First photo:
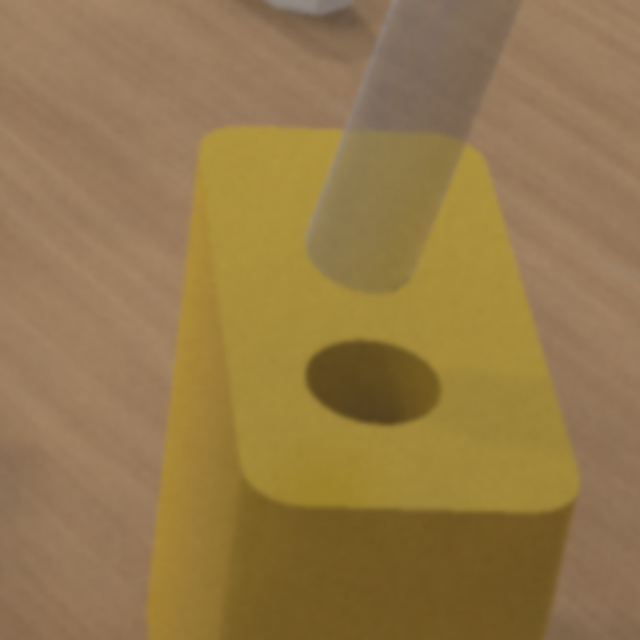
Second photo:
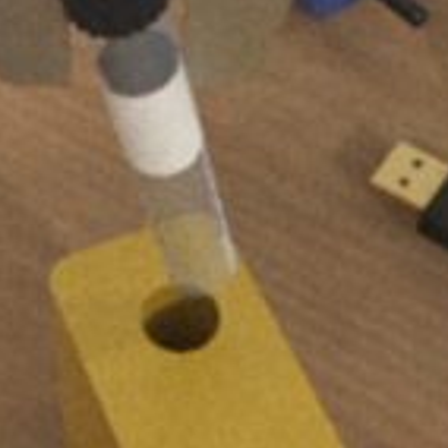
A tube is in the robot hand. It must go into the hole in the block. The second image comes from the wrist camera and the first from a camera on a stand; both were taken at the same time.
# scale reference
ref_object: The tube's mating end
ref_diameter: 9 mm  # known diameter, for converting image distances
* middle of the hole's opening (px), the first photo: [373, 381]
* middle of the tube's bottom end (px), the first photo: [356, 263]
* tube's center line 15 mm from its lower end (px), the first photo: [417, 105]
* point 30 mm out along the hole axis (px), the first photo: [425, 66]
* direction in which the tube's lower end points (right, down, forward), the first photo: [-0.28, 0.83, 0.48]
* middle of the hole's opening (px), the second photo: [180, 317]
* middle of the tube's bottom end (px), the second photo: [202, 268]
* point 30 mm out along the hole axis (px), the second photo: [183, 190]
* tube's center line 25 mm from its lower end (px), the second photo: [172, 172]
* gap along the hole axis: 11.3 mm
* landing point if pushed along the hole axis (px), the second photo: [200, 313]
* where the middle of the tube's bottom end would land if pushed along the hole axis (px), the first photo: [338, 377]
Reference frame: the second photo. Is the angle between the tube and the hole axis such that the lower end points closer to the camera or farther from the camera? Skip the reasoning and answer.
farther
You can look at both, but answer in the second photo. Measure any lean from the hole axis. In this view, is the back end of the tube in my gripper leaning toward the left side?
Yes
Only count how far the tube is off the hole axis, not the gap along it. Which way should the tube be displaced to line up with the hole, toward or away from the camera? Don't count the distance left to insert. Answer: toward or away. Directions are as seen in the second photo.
toward
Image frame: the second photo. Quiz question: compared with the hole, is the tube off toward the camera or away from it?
Away from it
